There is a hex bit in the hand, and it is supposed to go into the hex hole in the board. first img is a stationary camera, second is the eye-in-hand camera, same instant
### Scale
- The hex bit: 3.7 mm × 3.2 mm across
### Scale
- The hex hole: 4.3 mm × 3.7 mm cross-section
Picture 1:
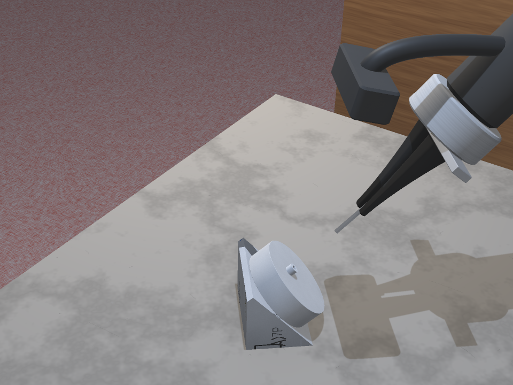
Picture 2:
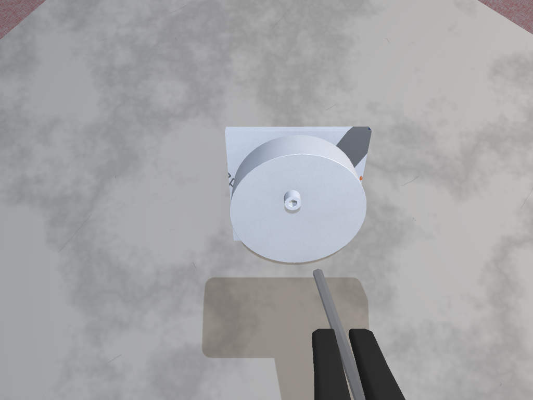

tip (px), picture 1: (335, 232)
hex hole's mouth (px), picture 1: (294, 267)
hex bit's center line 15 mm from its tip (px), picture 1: (350, 219)
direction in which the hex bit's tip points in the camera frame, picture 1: [-0.73, 0.65, 0.19]
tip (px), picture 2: (317, 271)
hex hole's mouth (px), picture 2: (292, 203)
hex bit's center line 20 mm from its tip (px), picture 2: (333, 319)
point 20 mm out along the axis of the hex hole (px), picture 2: (296, 231)
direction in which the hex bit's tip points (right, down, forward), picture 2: [-0.13, -0.57, 0.81]
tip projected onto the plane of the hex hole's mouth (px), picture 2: (305, 203)
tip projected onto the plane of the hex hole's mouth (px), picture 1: (293, 262)
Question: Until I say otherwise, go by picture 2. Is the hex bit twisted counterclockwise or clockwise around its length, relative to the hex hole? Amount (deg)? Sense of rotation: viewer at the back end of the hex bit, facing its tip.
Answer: Can't tell exactly from this view: probably between 8.0 deg clockwise and 29.0 deg counterclockwise. A closer look or another angle would help.
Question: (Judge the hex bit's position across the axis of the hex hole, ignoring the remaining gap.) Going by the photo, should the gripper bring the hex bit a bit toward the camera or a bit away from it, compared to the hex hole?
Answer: A bit toward the camera, 1.1 mm.
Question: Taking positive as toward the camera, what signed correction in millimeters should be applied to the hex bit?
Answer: +1.1 mm
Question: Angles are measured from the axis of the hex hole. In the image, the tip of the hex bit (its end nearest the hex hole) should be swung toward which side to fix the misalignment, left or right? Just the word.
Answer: right
